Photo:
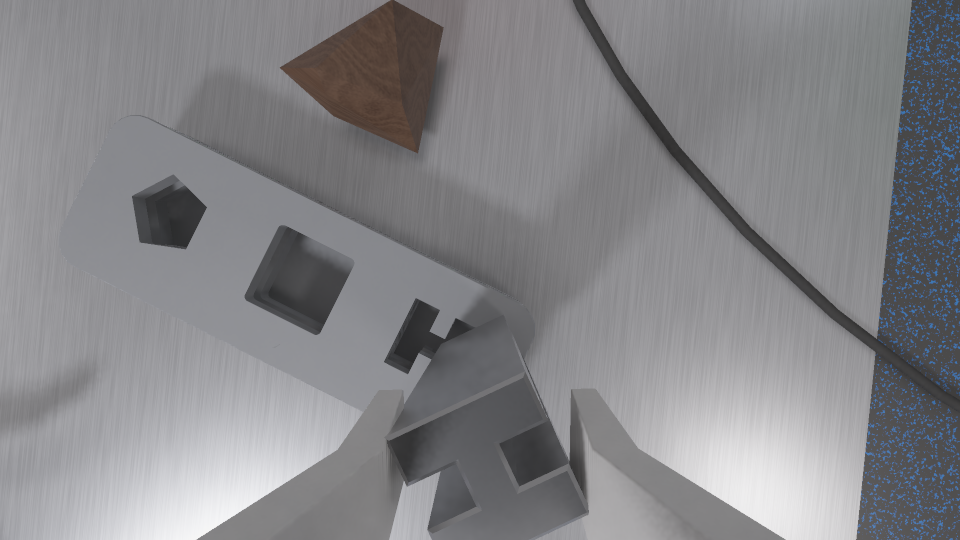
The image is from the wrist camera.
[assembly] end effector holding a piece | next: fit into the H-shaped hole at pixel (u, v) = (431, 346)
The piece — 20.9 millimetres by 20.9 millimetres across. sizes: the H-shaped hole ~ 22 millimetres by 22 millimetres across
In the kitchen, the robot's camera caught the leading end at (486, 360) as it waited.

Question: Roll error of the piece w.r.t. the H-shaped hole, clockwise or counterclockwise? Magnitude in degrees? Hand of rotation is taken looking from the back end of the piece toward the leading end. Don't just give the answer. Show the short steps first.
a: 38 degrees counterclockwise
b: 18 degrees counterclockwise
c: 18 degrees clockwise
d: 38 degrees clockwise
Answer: Across its leading end, its midline runs from (457, 373) to (516, 346)
Matched to the H-shaped hole, that would run from (472, 389) to (501, 331)
So it's rolled about 38° clockwise
=> d
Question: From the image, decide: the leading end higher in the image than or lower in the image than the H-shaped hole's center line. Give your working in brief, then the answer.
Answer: Leading end at (486, 360), H-shaped hole at (431, 346)
Gap along the axis ≈ 0.2 mm
Pushed straight in, it lands at (486, 360)
Its miss has a component of 13.8 px down in the image
Scale that way ≈ 3.27 px/mm
Offset = 13.8 / 3.27 = 4.2 mm
=> lower
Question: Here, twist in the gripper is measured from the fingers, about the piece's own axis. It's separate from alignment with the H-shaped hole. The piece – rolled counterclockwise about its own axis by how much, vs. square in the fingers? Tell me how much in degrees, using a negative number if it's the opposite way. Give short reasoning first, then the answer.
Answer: Across its leading end, its midline runs from (457, 373) to (516, 346)
Square in the fingers, that would run from (454, 360) to (519, 359)
So it's rolled about 25° counterclockwise
=> 25
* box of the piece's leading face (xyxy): [444, 320, 529, 400]
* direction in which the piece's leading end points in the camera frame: [0.01, 0.00, 1.00]
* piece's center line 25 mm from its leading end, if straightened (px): (487, 373)
